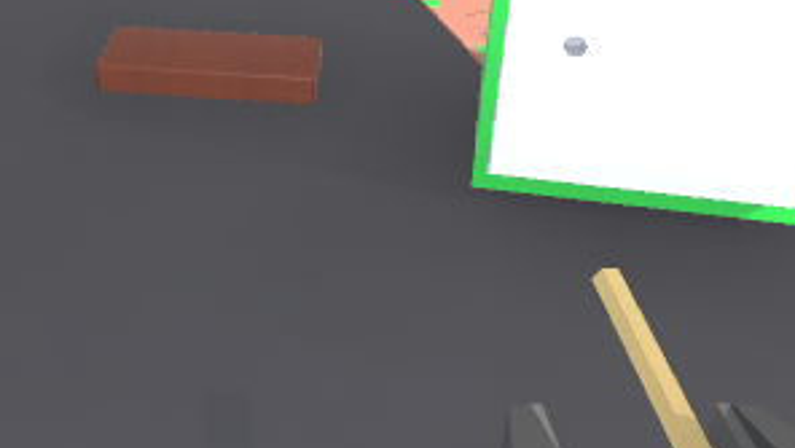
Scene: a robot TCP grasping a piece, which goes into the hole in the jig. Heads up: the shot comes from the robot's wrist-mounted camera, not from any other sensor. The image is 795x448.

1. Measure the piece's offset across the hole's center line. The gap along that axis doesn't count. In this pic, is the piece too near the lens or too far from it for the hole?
Too far

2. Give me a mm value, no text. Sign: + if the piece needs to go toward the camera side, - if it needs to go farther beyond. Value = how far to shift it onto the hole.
1.3

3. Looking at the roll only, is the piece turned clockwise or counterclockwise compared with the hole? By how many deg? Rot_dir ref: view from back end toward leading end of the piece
Can't tell exactly from this view: probably between 8° clockwise and 23° counterclockwise. A closer look or another angle would help.

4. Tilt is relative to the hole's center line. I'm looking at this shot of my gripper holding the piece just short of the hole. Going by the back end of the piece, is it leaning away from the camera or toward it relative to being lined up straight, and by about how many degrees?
Away from the camera, 4°

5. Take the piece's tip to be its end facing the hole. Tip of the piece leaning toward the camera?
Yes

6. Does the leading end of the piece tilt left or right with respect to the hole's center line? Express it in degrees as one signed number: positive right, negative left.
-14

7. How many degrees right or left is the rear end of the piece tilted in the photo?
14° right.

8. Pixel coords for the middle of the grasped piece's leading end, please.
(606, 277)

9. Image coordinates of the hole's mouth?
(574, 47)

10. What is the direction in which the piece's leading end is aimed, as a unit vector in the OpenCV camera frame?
[-0.01, -0.52, 0.85]

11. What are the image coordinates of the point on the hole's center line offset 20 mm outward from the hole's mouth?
(577, 100)

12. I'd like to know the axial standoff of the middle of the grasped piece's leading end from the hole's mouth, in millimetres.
66.6

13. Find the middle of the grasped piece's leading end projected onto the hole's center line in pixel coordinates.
(588, 269)

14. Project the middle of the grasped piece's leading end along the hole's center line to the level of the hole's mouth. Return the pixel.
(588, 52)
